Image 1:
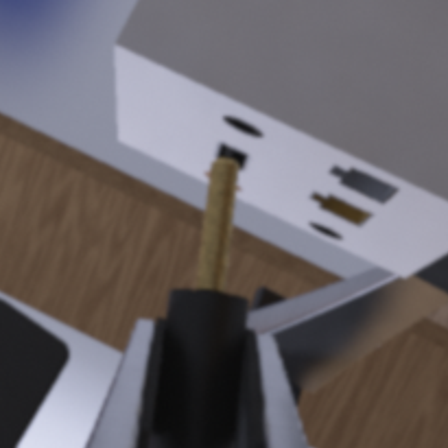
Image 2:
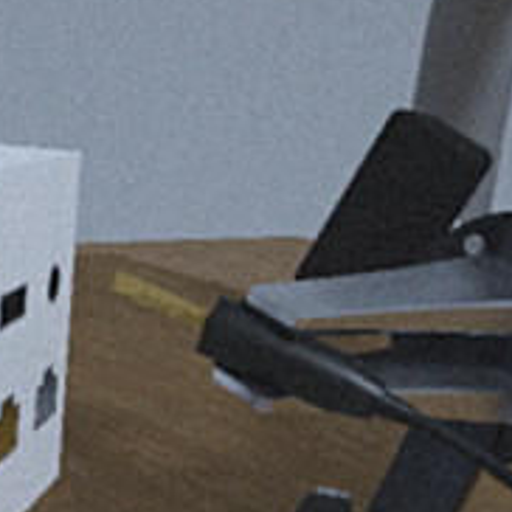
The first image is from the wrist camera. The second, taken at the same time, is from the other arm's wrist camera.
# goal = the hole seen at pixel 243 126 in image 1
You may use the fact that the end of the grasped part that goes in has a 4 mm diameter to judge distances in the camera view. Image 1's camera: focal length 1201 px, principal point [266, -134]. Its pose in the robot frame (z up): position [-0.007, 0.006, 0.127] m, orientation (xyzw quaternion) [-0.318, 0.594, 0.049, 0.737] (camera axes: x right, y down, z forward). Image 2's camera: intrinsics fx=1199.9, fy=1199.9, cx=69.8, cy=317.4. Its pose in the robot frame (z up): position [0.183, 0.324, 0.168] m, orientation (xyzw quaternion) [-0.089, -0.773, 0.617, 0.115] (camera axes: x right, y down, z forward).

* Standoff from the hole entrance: 8 mm
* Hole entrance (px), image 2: [54, 283]
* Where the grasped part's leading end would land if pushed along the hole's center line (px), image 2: [70, 274]
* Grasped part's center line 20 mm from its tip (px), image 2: [218, 328]
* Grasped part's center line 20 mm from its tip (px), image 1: [207, 311]
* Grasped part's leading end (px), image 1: [225, 160]

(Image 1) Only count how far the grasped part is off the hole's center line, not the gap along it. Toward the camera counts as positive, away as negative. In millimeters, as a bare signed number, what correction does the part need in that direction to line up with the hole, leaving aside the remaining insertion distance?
-10
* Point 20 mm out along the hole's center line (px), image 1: [185, 251]
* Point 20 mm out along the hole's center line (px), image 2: [170, 297]

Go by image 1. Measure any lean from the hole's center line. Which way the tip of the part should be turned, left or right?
It should be turned to the right.

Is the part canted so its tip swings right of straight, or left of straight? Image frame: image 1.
Left
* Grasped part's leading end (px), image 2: [114, 280]
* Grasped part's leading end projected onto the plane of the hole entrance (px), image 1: [249, 109]
